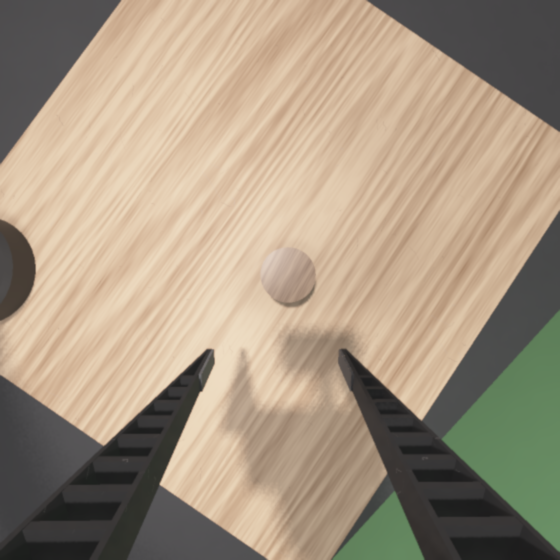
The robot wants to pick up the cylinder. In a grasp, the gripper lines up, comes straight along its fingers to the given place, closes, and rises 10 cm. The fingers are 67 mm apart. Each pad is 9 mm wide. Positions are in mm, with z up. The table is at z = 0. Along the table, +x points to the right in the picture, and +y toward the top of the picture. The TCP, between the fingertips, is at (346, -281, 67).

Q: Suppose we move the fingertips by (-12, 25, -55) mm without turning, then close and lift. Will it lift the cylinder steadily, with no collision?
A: No.

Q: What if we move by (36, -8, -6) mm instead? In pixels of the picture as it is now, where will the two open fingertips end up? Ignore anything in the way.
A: (281, 367) and (398, 367)

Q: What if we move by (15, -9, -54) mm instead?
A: (252, 346) and (339, 346)

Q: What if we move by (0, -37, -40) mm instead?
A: (229, 391) and (323, 391)

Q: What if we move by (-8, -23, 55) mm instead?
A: (139, 485) and (357, 483)

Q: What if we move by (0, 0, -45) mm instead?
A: (231, 337) and (322, 337)

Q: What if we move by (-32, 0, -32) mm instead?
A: (178, 342) and (278, 342)

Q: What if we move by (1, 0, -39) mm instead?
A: (230, 339) and (324, 339)

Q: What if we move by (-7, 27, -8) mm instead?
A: (206, 303) and (322, 304)
